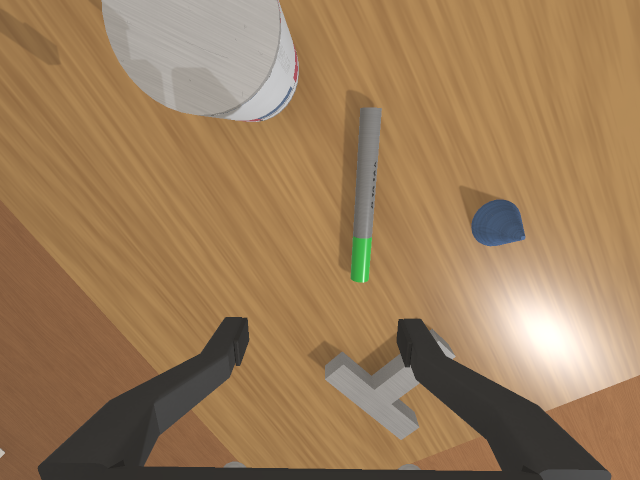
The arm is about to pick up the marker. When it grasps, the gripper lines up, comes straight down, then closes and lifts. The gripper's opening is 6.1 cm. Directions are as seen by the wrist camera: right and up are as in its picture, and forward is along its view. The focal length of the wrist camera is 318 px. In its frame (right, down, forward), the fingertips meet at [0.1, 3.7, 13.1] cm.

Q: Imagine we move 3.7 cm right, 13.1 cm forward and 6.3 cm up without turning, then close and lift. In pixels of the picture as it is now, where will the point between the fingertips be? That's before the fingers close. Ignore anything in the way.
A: [366, 207]

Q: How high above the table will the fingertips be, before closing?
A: 0.8 cm

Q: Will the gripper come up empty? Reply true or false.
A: false
